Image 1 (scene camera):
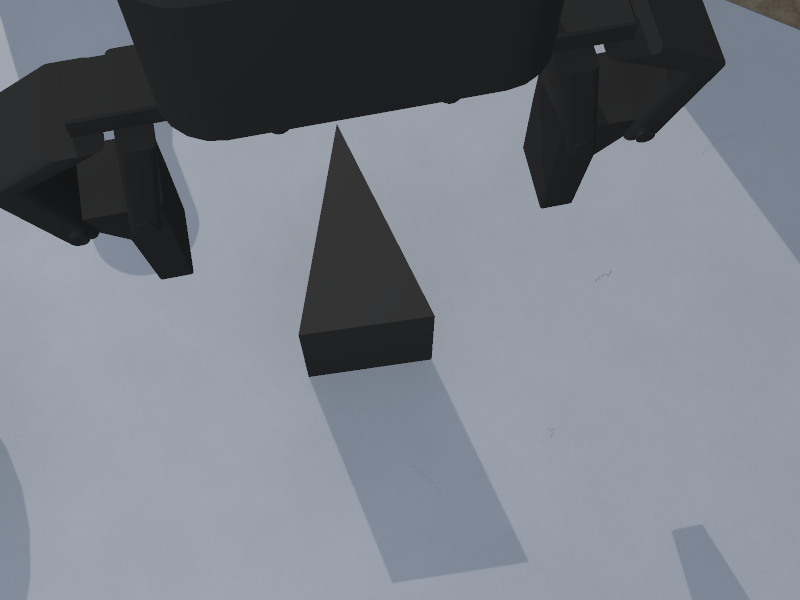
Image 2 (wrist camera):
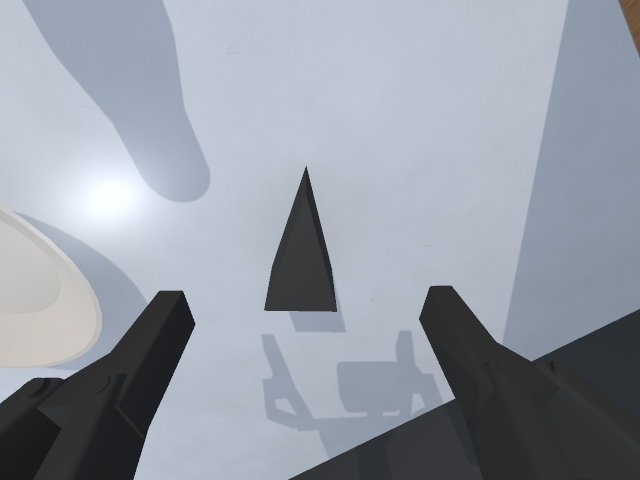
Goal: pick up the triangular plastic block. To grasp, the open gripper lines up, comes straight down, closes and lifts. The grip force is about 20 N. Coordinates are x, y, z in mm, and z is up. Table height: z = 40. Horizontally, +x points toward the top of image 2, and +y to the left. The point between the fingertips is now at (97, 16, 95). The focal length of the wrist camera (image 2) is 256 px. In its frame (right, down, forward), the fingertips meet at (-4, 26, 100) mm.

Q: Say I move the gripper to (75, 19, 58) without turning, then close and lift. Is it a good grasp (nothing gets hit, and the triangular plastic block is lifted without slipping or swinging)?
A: Yes

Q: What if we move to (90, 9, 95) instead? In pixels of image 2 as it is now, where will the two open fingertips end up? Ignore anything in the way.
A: (212, 319) and (437, 314)

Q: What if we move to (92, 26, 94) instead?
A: (168, 315) and (395, 310)

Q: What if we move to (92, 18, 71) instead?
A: (209, 276) and (399, 273)

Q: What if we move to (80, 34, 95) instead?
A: (156, 338) and (373, 332)

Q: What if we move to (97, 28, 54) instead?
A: (196, 248) and (372, 246)

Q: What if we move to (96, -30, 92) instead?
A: (309, 300) and (529, 295)

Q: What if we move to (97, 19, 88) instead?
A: (188, 295) and (410, 291)
